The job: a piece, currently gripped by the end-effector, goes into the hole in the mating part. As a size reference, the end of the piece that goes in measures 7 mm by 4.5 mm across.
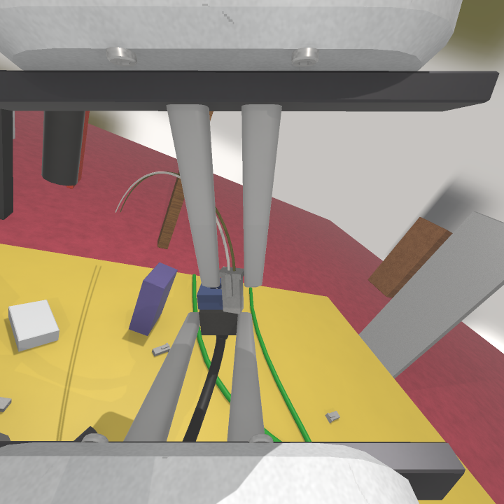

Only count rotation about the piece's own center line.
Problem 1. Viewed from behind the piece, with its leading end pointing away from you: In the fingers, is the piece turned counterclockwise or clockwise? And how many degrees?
Clockwise, 16 degrees
